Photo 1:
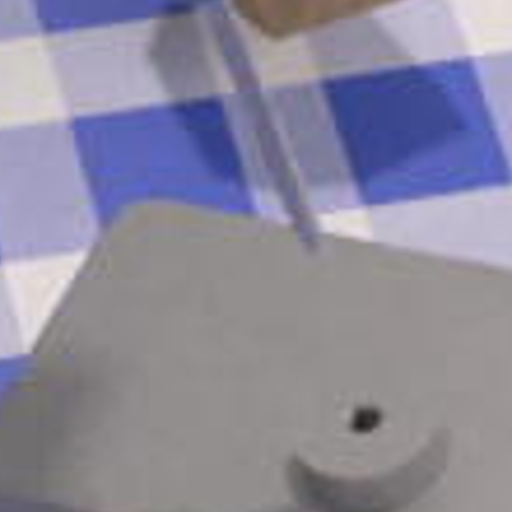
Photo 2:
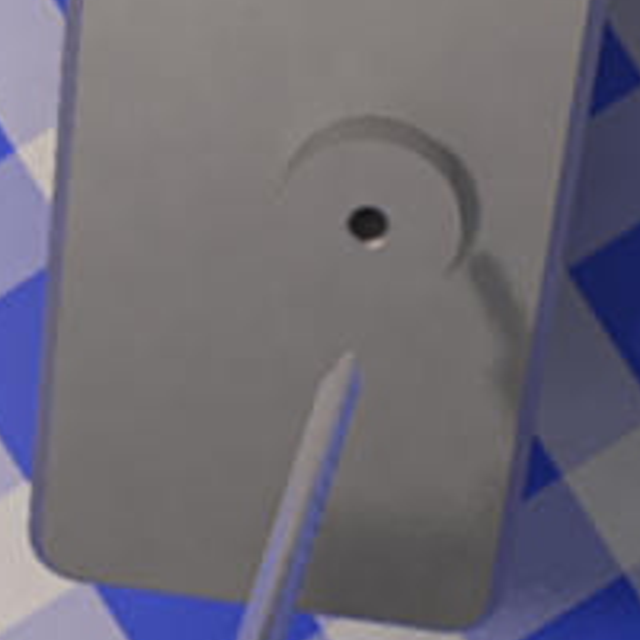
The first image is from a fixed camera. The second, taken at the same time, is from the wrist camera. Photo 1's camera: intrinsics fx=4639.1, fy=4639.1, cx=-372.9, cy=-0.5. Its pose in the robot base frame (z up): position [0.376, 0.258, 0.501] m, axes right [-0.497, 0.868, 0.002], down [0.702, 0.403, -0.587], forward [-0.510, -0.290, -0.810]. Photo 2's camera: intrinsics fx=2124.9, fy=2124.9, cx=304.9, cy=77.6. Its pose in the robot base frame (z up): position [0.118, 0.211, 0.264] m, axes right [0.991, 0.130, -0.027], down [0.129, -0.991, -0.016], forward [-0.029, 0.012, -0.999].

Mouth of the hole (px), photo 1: (363, 418)
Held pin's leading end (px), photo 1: (320, 260)
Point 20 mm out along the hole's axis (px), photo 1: (320, 293)
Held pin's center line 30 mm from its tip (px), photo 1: (225, 27)
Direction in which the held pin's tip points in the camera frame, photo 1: [0.38, 0.79, 0.48]
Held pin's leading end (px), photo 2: (352, 353)
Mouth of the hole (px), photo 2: (368, 226)
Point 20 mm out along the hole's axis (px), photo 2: (356, 336)
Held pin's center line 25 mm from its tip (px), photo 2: (280, 579)
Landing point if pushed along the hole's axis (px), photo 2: (368, 212)
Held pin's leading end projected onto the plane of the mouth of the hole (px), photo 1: (376, 420)
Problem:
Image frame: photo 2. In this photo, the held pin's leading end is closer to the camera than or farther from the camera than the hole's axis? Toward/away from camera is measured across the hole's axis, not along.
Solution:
Closer
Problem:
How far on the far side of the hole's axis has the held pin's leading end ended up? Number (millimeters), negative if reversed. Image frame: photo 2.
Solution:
-1
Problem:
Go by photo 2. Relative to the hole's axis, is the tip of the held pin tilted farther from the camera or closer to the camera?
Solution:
Closer
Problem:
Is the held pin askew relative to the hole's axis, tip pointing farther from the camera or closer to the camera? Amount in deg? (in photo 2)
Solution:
Closer, 9°
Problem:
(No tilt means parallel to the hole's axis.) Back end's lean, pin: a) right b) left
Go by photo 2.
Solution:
b
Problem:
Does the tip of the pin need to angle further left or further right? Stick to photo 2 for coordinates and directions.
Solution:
Further left
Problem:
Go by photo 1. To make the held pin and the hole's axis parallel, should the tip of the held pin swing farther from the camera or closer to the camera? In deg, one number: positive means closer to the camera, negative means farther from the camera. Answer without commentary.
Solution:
-11
